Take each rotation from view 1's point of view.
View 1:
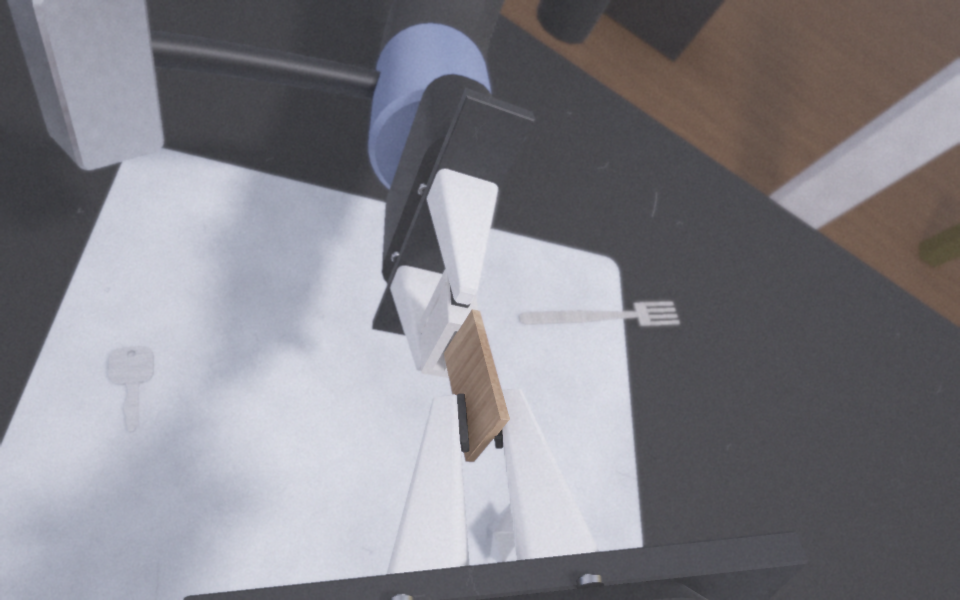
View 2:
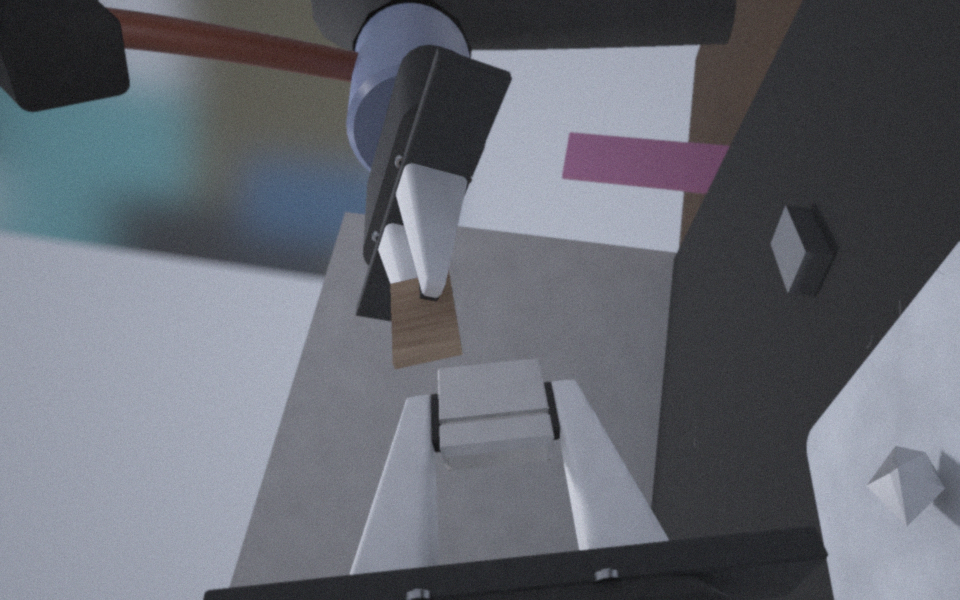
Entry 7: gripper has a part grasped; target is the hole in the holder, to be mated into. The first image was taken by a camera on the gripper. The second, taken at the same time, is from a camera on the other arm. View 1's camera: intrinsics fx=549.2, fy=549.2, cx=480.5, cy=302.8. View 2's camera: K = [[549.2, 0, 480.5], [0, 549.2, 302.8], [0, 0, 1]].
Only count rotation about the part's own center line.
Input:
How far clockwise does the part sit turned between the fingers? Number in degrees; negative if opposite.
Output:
+30

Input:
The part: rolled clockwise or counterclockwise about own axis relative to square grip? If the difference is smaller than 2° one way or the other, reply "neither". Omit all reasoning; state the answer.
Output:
clockwise

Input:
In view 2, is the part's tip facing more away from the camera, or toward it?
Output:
toward
